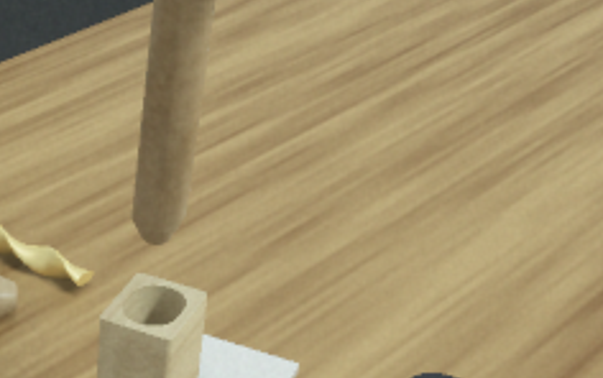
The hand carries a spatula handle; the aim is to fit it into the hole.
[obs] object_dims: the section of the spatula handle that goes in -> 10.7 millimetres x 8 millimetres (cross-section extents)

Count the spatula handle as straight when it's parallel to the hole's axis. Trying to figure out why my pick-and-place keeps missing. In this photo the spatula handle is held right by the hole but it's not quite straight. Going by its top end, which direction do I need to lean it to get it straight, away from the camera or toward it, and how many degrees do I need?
Away from the camera, 7°
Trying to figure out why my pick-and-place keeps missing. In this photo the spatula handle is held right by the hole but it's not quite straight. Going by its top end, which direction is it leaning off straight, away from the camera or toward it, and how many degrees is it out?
Toward the camera, 7°
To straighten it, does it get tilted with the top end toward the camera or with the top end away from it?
Top away
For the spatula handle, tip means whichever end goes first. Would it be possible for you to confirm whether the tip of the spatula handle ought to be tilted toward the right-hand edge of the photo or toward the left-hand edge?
It ought to be tilted toward the right-hand edge.
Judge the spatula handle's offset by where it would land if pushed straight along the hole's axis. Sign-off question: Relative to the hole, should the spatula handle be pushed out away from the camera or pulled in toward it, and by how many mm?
In toward the camera, 4.3 mm
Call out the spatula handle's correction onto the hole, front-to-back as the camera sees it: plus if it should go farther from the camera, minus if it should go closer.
-4.3 mm
